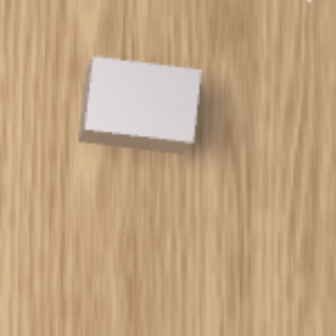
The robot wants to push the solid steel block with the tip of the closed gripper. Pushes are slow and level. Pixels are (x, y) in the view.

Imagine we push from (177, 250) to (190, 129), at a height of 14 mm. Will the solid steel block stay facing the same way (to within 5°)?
No
